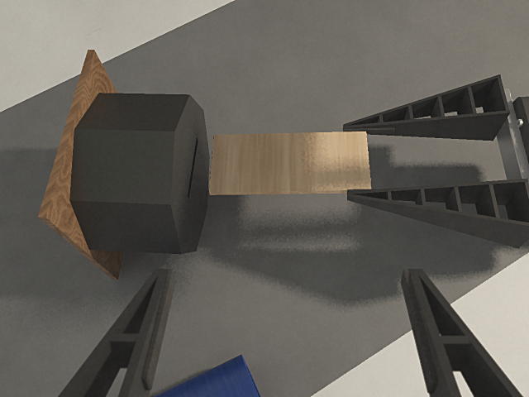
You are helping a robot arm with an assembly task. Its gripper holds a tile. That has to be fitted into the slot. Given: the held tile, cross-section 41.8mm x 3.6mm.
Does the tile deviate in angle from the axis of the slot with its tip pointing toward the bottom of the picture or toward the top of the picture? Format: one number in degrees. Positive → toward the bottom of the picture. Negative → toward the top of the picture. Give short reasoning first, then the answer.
Tip at (211, 164)
50 mm back along its center line: (291, 162)
If it were straight, that would be at (291, 166)
The difference has a component of 4.0 px toward the top of the picture
At about 1.63 px/mm, that's 4.0 / 1.63 = 2.5 mm
Its rear end leans asin(2.5 / 50) = 3° that way, so its tip points toward the bottom of the picture
Answer: 3
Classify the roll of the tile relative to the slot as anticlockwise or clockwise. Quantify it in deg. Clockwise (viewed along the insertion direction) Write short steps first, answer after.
Across its tip, its midline runs from (209, 193) to (213, 136)
Matched to the slot, that would run from (209, 194) to (213, 135)
So it's rolled about 2° clockwise
Answer: clockwise, 2 degrees
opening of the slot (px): (192, 167)
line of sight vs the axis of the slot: 76 degrees
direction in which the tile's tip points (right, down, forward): [-1.00, 0.01, 0.07]
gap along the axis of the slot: 13.0 mm
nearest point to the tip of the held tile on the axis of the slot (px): (213, 167)
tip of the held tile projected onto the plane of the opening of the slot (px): (191, 163)
